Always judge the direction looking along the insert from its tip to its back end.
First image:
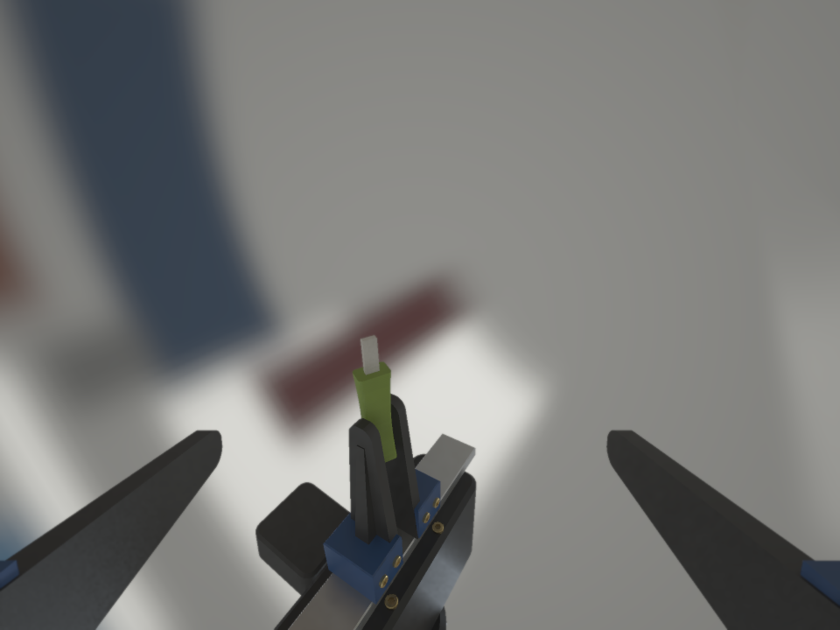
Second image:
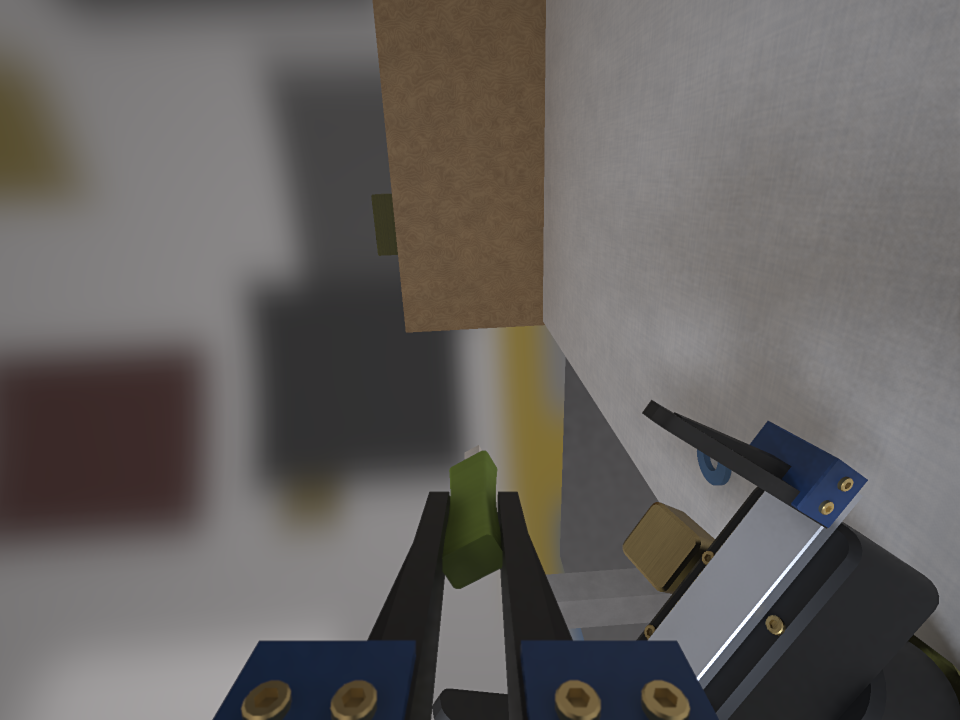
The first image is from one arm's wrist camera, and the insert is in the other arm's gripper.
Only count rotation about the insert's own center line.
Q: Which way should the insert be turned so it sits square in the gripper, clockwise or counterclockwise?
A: counterclockwise

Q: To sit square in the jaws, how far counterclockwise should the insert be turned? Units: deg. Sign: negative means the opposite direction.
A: +30
